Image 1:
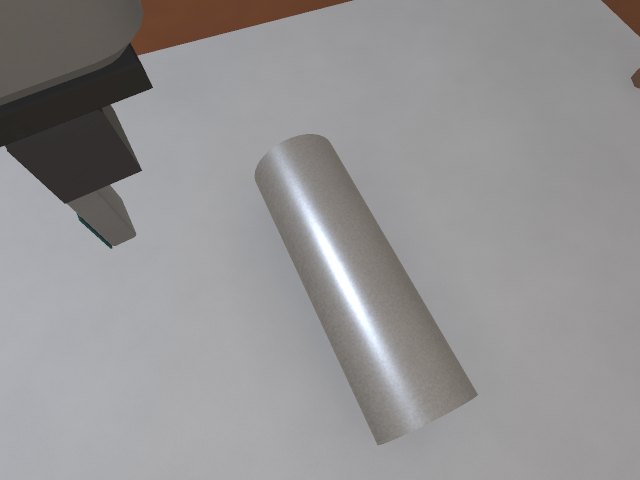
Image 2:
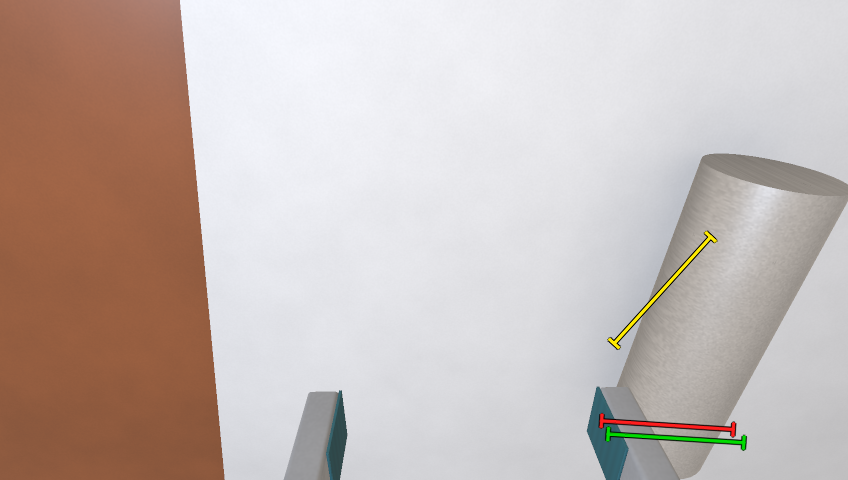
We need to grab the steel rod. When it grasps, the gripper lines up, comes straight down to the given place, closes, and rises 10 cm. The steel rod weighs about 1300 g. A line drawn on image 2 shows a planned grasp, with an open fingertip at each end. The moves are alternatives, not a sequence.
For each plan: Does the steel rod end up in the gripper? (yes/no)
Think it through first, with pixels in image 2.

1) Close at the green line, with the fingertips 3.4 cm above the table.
Open fingertips: [608, 434] and [743, 442]
Way in: clear.
The fingers overlap it by 0.7 cm from their tips.
They meet a corner or a slope.
That's too steep for friction to hold.
Answer: no

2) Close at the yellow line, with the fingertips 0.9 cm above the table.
Open fingertips: [614, 343] and [710, 236]
Way in: a finger hits the steel rod at [776, 284].
Answer: no
